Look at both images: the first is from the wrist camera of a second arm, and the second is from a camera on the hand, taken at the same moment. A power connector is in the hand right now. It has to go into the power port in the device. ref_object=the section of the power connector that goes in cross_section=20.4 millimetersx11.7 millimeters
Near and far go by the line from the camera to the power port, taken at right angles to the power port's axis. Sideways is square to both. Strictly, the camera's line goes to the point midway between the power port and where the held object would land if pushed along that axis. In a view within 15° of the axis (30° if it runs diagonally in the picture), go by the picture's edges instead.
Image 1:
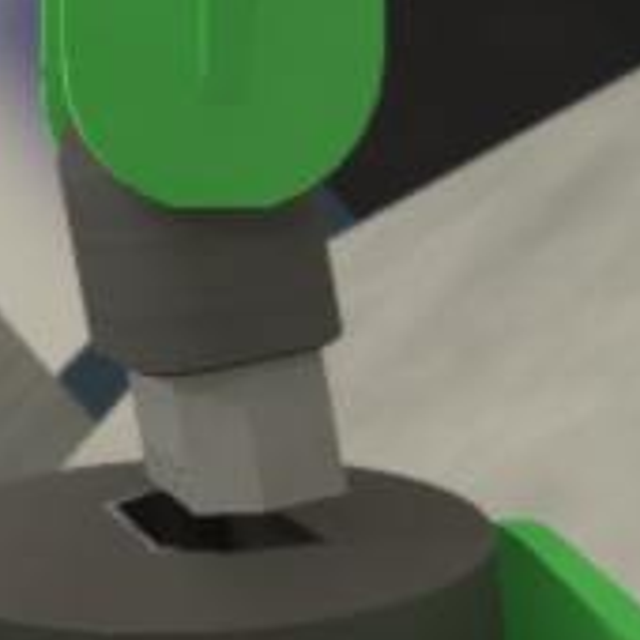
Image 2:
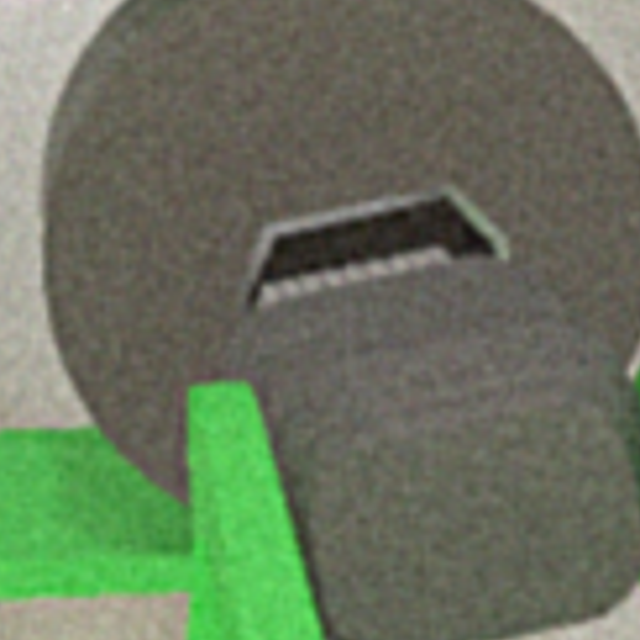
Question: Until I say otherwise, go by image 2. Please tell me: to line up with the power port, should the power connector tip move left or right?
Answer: right
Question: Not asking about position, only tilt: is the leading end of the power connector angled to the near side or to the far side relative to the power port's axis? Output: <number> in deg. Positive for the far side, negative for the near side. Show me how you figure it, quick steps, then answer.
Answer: If it were straight, the power connector would be seen about 26° from end-on
It's seen about 21° from end-on
Its back end leans 26 - 21 = 5° to the near side, so its leading end points to the far side
Answer: 5
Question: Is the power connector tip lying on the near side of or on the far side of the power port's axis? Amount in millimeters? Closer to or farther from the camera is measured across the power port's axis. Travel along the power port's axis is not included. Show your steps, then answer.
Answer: Image 2: leading end at x=365, y=336, power port at x=374, y=284
Image 1: leading end at x=234, y=482, power port at x=200, y=517
Let g be the gap along the axis, d the offset away from image 2's camera, and s the offset to the right in image 2
s ≈ -2.5 mm
In image 2 it looks 3.3 mm out along the axis: 0.41 g + 0.91 d + 0.02 s = 3.3
In image 1 it looks 2.9 mm out along the axis: 0.96 g + 0.14 d + 0.23 s = 2.9
Solving: g = 3.3 mm, d = 2.2 mm
Answer: 2.2 mm to the far side
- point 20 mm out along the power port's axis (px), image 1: x=180, y=296
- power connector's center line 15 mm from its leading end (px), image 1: x=203, y=316
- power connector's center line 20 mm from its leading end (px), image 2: x=418, y=429
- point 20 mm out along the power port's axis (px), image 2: x=430, y=392
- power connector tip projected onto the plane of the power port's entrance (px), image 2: x=357, y=320
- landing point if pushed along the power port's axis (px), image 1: x=237, y=519
